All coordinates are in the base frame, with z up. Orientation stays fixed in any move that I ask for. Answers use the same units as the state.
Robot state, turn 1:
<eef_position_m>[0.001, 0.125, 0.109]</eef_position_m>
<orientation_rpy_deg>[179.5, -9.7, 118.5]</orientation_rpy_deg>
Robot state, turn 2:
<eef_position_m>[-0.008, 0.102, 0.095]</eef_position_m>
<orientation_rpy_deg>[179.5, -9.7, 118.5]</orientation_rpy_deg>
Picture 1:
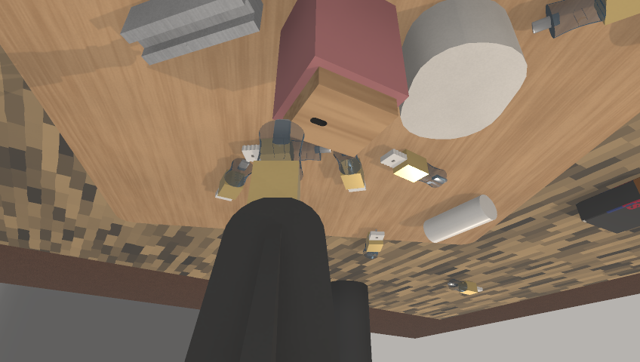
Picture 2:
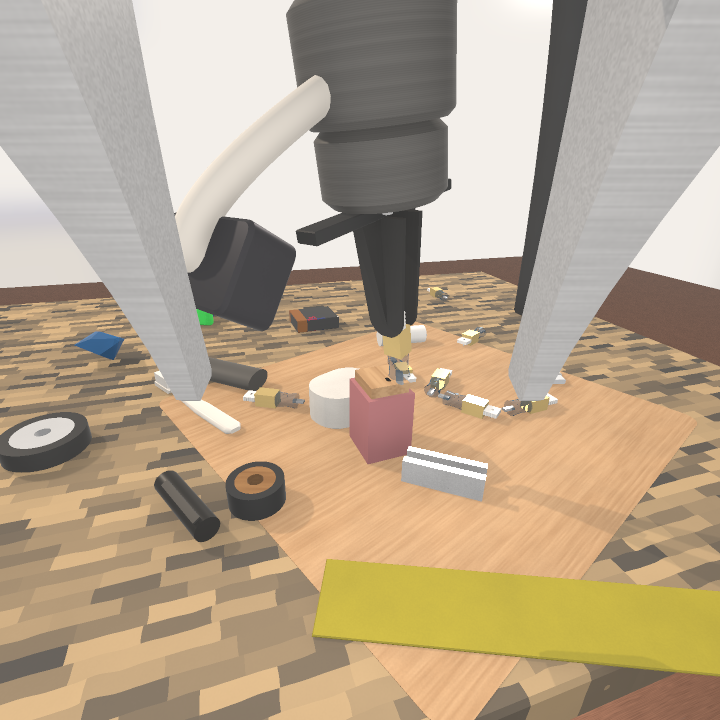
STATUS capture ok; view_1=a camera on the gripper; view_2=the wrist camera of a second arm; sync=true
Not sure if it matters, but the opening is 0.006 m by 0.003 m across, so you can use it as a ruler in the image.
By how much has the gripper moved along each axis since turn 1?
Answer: [-0.009, -0.023, -0.014]
